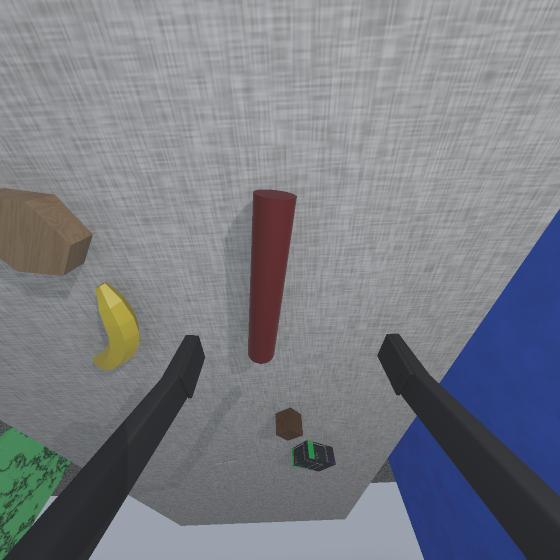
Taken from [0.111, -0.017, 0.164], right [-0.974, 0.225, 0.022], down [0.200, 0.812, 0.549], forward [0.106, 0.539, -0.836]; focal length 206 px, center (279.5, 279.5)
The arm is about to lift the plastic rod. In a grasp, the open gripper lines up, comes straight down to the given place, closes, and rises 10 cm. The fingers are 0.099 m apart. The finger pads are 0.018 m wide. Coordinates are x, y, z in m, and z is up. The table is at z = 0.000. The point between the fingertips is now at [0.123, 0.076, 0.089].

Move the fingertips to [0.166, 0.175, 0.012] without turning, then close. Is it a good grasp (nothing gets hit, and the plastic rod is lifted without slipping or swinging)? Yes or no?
Yes

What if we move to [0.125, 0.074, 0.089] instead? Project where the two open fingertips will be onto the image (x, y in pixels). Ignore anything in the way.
[197, 344] and [378, 342]

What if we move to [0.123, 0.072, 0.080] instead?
[204, 327] and [374, 326]
